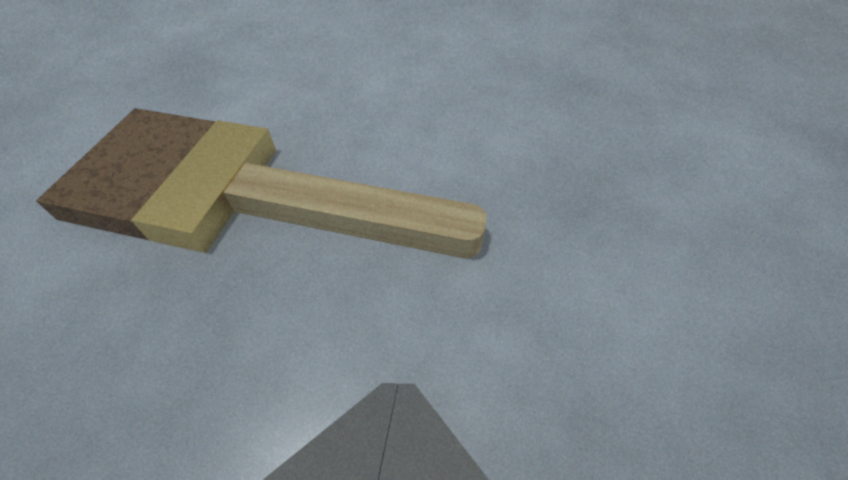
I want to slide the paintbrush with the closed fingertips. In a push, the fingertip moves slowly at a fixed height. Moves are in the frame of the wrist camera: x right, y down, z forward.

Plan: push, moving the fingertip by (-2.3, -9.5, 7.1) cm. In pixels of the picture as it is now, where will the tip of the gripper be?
(359, 133)

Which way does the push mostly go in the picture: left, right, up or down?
up

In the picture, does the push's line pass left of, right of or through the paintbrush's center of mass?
Right of it

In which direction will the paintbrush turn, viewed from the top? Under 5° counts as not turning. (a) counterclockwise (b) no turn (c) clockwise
a
